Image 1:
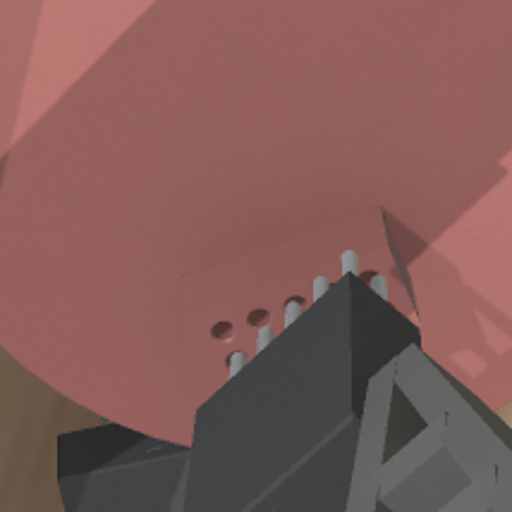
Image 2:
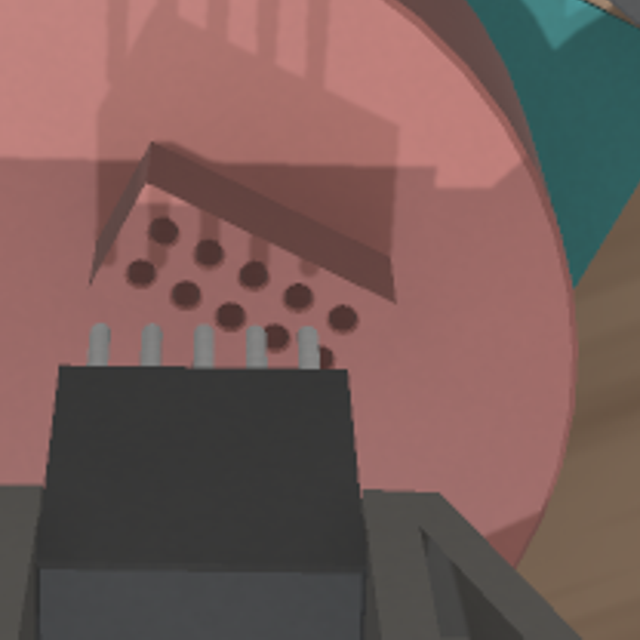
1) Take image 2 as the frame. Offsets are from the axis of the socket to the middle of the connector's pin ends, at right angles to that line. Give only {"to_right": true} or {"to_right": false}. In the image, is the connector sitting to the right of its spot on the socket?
{"to_right": false}
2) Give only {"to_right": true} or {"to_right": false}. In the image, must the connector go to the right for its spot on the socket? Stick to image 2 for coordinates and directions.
{"to_right": true}
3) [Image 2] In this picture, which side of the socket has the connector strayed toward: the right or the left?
It has strayed toward the left.
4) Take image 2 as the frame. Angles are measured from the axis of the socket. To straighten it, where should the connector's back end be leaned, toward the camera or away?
It should be leaned toward the camera.
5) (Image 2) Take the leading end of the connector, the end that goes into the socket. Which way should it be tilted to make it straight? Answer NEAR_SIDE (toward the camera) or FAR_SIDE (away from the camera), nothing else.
FAR_SIDE
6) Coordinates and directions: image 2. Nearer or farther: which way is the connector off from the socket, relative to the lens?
Farther
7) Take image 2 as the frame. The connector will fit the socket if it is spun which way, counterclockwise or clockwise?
clockwise
